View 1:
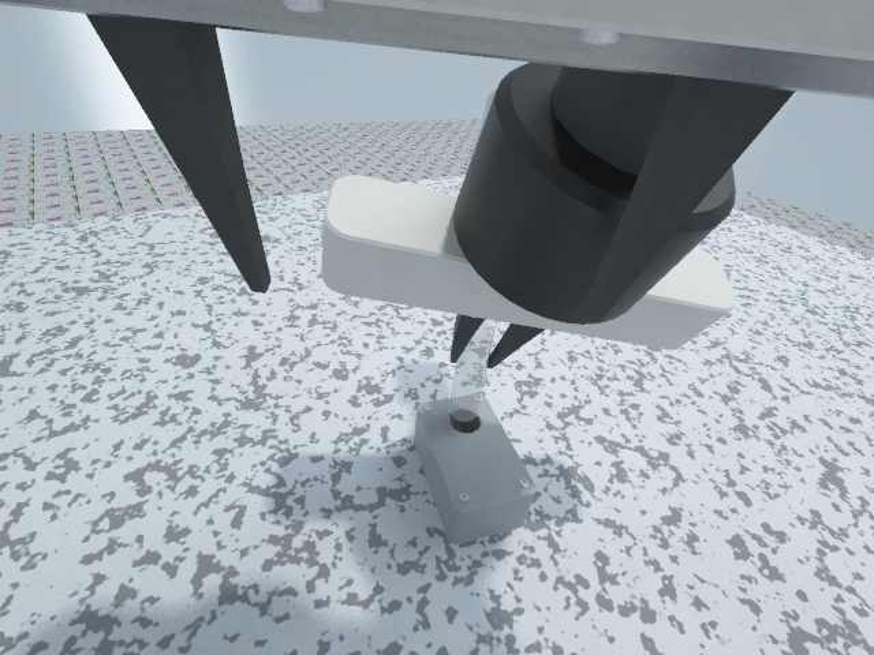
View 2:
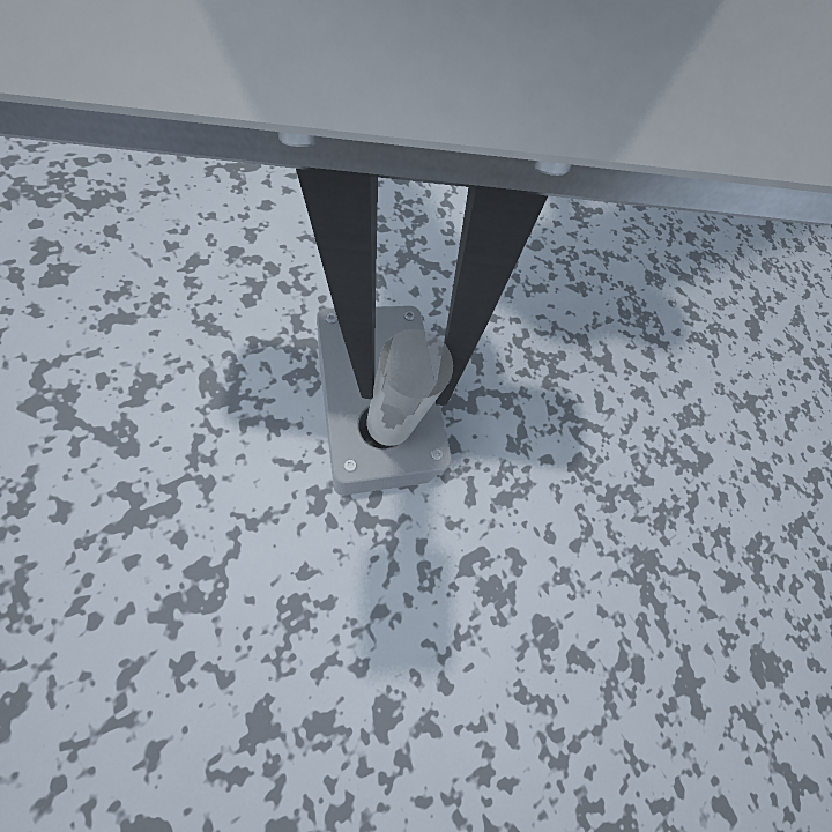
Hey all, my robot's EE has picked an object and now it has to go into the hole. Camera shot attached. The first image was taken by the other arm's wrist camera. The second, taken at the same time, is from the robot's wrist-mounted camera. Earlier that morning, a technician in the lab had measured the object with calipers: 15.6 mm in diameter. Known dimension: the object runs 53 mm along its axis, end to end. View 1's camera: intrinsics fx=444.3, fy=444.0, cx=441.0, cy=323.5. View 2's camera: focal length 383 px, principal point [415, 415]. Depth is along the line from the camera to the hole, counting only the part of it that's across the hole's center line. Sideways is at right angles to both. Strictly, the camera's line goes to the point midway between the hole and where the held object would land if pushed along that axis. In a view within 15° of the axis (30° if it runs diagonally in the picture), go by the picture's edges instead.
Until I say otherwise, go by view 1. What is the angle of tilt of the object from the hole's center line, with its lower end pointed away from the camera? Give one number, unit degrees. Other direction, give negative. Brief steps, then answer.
Lower end at [462, 412]
50 mm back along its center line: [477, 332]
If it were straight, that would be at [476, 337]
The difference has a component of 5.4 px farther from the camera
At about 1.21 px/mm, that's 5.4 / 1.21 = 4.5 mm
Its tail end leans asin(4.5 / 50) = 5° that way, so its lower end points closer to the camera
=> -5
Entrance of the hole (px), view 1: [465, 420]
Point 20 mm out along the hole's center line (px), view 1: [470, 393]
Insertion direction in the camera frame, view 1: [-0.10, 0.82, 0.57]
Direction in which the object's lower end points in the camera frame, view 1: [-0.12, 0.86, 0.49]
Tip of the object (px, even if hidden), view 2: [389, 423]
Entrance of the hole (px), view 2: [382, 425]
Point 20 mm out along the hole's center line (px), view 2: [391, 404]
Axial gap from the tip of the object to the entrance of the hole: 5.2 mm
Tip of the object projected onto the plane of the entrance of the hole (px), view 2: [387, 428]
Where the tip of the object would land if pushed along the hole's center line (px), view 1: [461, 419]
